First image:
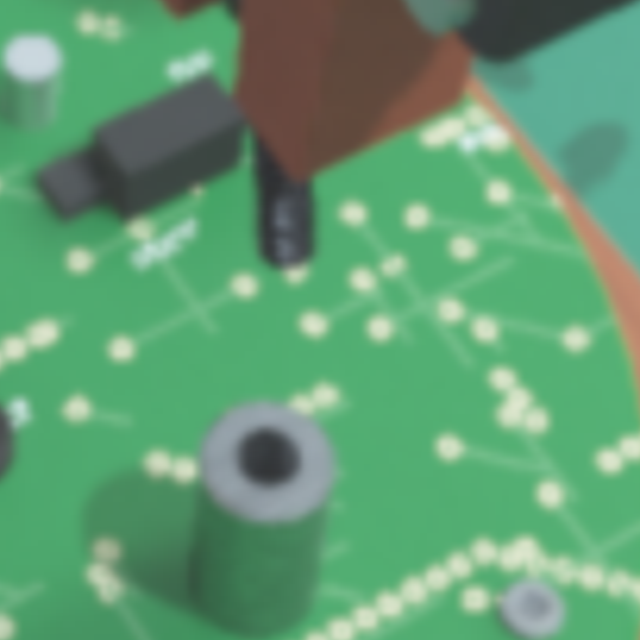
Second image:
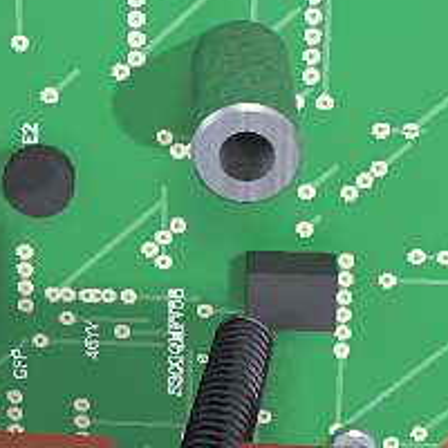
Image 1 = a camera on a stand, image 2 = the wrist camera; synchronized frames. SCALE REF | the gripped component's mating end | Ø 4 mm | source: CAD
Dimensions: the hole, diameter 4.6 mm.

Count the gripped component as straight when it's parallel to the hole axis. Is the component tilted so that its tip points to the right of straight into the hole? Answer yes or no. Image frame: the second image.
yes
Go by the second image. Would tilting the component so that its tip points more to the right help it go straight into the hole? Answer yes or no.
no
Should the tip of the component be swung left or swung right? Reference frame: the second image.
It should be swung left.
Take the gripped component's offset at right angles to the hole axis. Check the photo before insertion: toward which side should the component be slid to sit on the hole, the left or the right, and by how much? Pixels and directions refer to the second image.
The right, 0.8 mm
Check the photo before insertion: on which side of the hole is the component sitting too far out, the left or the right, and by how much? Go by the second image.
The left, 0.8 mm
